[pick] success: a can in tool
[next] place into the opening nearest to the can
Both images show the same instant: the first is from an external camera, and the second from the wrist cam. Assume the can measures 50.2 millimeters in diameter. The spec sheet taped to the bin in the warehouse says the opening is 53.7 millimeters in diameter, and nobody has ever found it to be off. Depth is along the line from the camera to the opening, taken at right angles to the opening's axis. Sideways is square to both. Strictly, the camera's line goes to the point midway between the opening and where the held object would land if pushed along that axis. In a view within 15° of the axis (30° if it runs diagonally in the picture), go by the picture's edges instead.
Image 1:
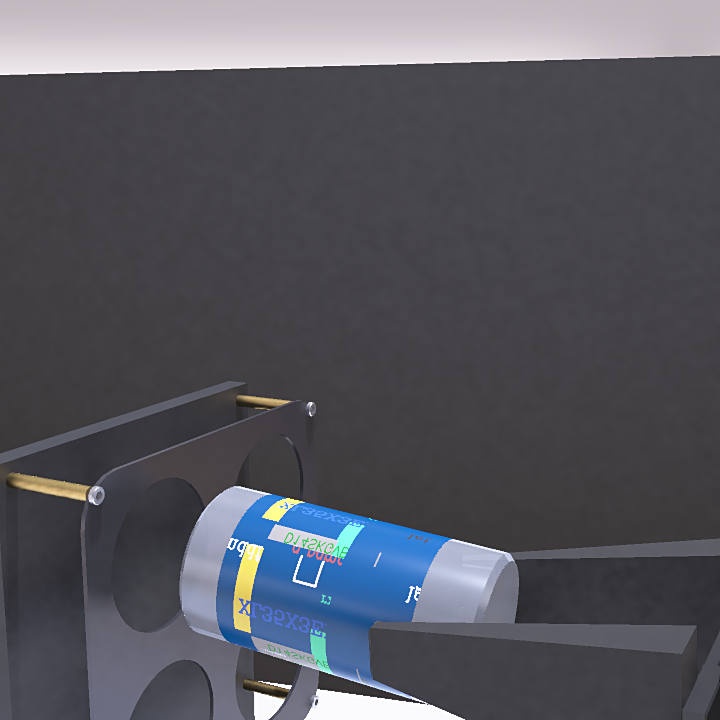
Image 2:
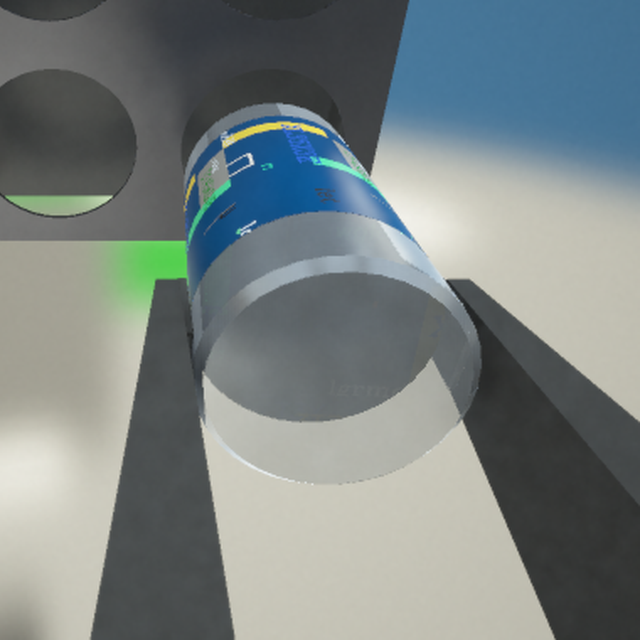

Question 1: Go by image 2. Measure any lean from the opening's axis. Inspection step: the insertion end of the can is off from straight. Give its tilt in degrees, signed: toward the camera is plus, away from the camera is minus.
-7°

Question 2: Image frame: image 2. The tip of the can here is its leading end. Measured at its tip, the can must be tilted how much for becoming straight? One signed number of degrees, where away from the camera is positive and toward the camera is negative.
-7°

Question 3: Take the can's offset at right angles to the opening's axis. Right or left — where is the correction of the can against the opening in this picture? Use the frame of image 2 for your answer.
Right

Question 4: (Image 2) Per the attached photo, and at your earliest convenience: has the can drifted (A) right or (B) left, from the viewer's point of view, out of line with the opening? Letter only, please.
B

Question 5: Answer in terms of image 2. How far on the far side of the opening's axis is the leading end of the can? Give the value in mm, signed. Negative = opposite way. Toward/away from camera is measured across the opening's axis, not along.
0.5

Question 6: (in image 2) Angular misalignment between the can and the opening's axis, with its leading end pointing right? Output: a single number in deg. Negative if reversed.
1

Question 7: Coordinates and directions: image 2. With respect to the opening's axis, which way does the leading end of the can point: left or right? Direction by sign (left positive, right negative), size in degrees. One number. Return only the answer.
-1
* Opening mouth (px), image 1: (162, 554)
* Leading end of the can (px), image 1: (217, 557)
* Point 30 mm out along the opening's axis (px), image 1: (235, 569)
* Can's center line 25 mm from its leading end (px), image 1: (282, 576)
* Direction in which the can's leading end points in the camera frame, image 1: [-0.91, -0.17, 0.37]
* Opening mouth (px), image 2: (261, 148)
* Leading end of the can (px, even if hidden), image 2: (266, 182)
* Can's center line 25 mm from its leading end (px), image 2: (277, 215)
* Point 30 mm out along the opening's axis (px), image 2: (280, 190)
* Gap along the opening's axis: 21.1 mm
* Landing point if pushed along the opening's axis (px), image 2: (254, 153)
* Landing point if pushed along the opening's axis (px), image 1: (166, 547)

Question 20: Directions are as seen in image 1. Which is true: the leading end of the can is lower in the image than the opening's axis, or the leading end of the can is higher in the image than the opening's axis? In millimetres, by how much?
2.6 mm higher

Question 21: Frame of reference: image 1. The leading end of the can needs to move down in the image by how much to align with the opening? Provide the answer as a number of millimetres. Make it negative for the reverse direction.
2.6
